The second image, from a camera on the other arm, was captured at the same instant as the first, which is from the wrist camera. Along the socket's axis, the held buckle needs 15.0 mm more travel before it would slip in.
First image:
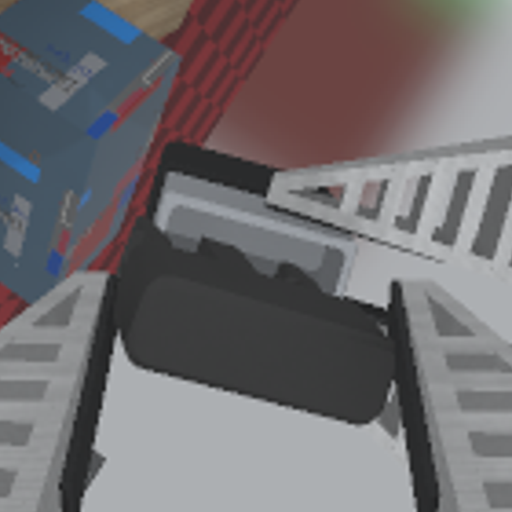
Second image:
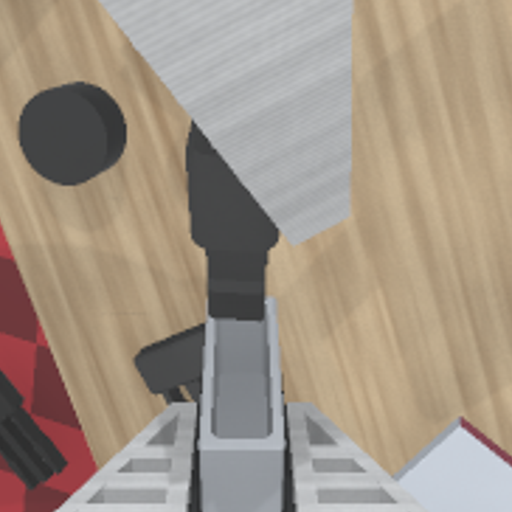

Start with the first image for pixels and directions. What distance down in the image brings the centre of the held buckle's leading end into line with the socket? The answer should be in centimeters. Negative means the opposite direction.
+0.23
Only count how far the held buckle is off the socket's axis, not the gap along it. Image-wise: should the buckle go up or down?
Down
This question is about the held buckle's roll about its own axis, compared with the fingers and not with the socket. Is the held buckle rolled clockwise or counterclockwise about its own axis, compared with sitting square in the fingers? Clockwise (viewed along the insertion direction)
clockwise
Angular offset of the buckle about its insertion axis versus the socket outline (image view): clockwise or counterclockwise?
clockwise
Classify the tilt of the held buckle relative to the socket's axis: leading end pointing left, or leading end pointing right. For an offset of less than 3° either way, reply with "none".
left
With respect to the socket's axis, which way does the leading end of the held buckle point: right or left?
left
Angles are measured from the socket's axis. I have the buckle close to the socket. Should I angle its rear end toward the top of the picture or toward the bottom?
Top
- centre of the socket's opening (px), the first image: (253, 252)
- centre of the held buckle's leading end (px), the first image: (209, 265)
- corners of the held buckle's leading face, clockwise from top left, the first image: (136, 214), (297, 264), (279, 313), (117, 266)
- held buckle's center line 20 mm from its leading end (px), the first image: (245, 319)
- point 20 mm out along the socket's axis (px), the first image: (263, 291)
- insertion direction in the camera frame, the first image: [-0.07, -0.04, 1.00]
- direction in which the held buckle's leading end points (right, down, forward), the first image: [-0.26, -0.10, 0.96]
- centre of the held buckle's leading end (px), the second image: (243, 252)
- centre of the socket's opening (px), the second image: (241, 362)
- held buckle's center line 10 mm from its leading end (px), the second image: (243, 203)
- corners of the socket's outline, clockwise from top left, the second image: (216, 300), (267, 300), (273, 438), (210, 438)
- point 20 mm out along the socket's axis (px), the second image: (241, 254)
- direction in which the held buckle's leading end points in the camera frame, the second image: [0.00, 0.71, 0.70]
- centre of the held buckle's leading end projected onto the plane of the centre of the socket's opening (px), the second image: (243, 328)
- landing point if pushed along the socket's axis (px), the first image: (207, 239)
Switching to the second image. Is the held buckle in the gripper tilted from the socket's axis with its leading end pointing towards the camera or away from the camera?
away
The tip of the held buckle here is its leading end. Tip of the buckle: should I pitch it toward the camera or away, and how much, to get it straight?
Toward, 12°
